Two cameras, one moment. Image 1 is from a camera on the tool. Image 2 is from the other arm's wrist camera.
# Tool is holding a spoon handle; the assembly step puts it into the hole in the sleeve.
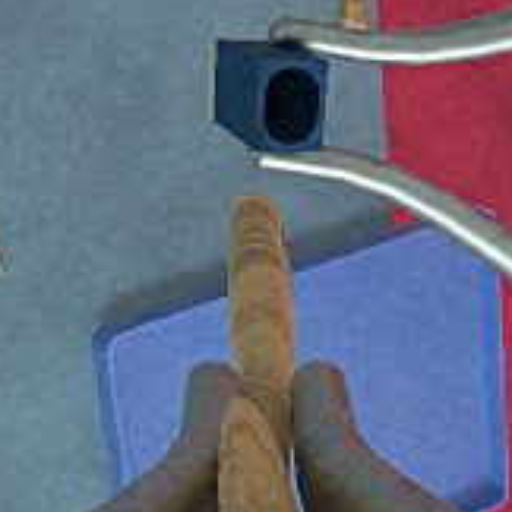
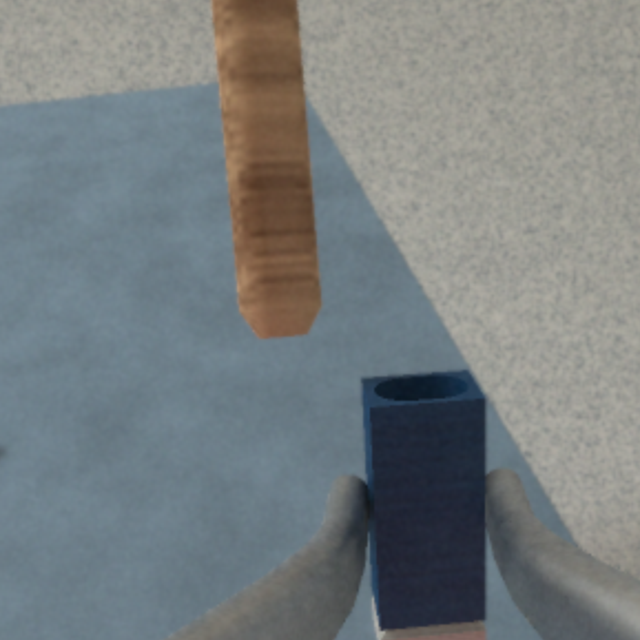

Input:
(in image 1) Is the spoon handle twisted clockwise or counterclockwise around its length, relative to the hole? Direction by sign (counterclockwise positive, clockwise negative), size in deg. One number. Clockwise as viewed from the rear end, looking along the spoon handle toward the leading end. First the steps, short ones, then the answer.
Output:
Across its leading end, its midline runs from (243, 225) to (271, 218)
Matched to the hole, that would run from (242, 220) to (271, 222)
So it's rolled about 17° counterclockwise
=> 17

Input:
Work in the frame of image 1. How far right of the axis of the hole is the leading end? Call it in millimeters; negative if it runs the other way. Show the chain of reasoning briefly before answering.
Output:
Leading end at (257, 221), hole at (291, 106)
Gap along the axis ≈ 7.2 mm
Pushed straight in, it lands at (247, 212)
Its miss has a component of 42.1 px left
Scale that way ≈ 5.5 px/mm
Offset = 42.1 / 5.5 = 7.7 mm
=> -7.7

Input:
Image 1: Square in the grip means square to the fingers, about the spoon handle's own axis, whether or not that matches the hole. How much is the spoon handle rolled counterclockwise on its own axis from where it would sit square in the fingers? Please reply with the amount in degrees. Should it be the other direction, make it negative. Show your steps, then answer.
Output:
Across its leading end, its midline runs from (243, 225) to (271, 218)
Square in the fingers, that would run from (242, 221) to (271, 221)
So it's rolled about 13° counterclockwise
=> 13

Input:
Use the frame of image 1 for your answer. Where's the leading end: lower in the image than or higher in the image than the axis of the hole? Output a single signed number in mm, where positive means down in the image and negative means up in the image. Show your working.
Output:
Leading end at (257, 221), hole at (291, 106)
Gap along the axis ≈ 7.2 mm
Pushed straight in, it lands at (247, 212)
Its miss has a component of 105.1 px down in the image
Scale that way ≈ 5.58 px/mm
Offset = 105.1 / 5.58 = 18.8 mm
=> 18.8
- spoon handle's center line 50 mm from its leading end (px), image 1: (260, 304)
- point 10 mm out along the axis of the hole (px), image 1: (306, 114)
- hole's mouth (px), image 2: (421, 387)
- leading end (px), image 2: (283, 336)
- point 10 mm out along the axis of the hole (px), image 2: (419, 320)
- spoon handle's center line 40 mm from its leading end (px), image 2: (259, 54)
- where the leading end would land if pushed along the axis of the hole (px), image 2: (286, 382)

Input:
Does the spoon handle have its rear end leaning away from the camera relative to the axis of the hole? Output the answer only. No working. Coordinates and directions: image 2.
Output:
yes

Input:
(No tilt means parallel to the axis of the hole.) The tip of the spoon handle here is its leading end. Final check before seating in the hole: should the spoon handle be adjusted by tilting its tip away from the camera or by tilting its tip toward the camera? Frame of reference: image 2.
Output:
It should be adjusted by tilting its tip 13° away from the camera.
